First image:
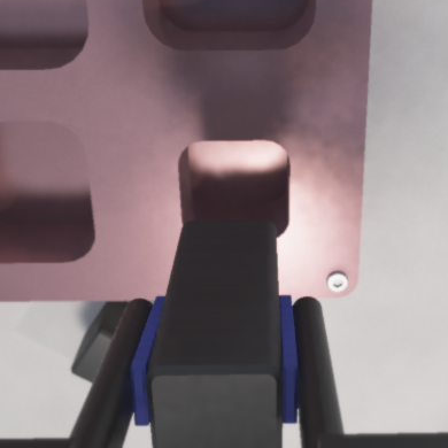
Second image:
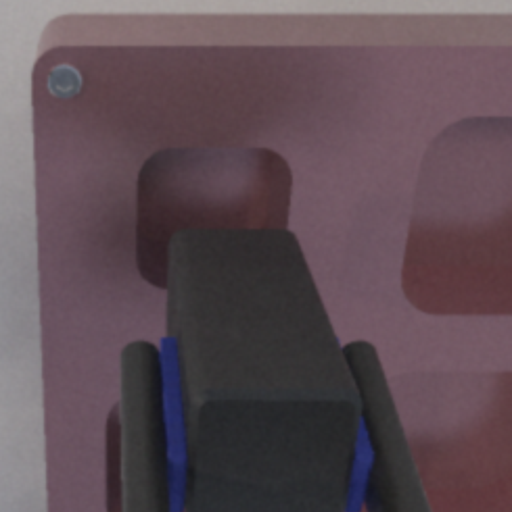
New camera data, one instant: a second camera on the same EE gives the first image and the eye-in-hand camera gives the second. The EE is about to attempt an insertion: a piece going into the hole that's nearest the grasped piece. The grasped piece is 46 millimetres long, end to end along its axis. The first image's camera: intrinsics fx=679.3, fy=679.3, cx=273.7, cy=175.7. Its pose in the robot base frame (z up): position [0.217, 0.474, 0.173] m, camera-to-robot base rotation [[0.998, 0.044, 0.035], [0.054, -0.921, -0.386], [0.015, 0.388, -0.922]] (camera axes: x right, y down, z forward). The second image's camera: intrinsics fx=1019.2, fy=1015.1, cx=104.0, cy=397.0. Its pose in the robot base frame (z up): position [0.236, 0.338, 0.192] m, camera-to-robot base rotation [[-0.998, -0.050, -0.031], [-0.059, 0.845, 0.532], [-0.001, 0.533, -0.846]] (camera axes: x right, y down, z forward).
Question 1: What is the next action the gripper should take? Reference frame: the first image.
It's lined up and straight, so guide it straight in.
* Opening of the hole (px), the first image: (235, 193)
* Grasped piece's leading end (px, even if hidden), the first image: (230, 259)
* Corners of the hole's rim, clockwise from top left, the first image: (176, 141), (290, 140), (290, 241), (182, 242)
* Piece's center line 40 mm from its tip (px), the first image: (218, 394)
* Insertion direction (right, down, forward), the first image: [-0.01, -0.39, 0.92]
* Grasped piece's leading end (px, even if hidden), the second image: (229, 284)
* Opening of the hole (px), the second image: (212, 221)
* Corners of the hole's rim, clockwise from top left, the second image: (137, 147), (295, 147), (281, 289), (135, 289)
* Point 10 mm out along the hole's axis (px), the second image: (217, 244)
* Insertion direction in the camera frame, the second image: [0.00, -0.53, 0.85]
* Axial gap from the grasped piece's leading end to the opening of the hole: 29.1 mm
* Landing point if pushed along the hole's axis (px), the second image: (212, 212)
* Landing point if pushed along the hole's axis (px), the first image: (235, 199)

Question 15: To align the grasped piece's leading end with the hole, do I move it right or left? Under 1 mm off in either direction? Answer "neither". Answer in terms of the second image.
neither
